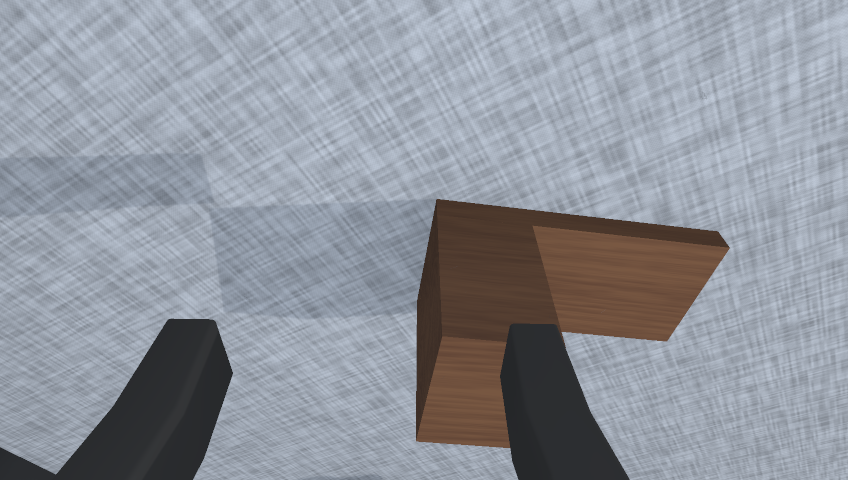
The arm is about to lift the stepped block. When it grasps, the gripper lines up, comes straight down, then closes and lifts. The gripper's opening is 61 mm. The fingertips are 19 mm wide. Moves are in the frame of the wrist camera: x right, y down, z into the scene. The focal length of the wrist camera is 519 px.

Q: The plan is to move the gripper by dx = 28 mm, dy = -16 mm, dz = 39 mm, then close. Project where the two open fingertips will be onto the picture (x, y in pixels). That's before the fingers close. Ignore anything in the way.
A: [372, 266] and [580, 269]

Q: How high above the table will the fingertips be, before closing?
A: 38 mm

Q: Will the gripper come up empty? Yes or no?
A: No
